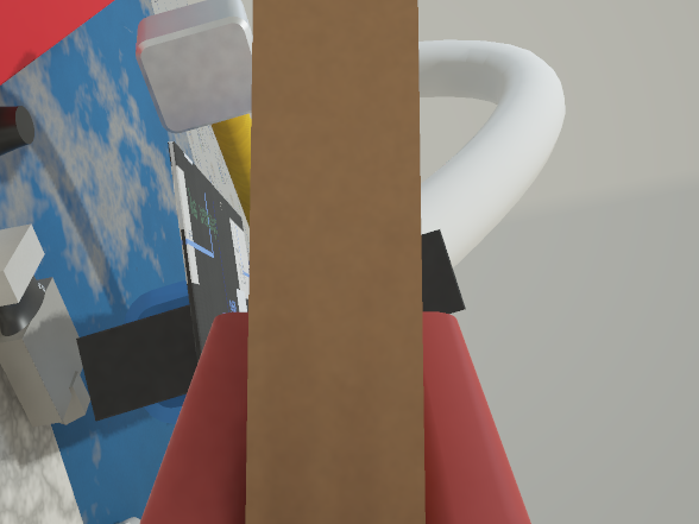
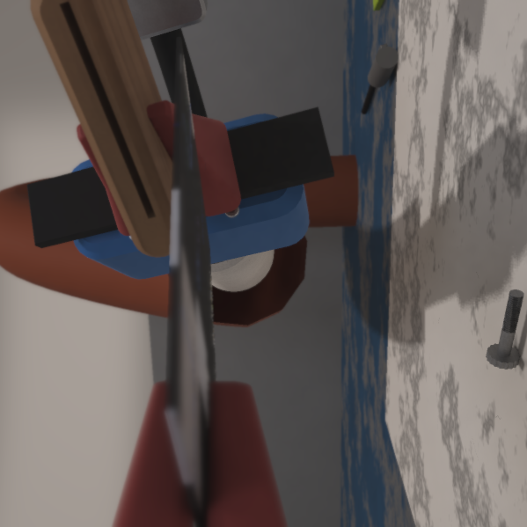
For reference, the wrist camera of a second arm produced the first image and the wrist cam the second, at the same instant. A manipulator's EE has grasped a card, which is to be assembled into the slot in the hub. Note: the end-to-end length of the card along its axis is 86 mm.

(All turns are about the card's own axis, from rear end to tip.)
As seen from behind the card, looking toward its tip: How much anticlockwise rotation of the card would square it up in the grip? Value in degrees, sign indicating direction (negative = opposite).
-7
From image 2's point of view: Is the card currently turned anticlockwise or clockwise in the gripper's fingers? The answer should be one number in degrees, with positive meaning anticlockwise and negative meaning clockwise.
7
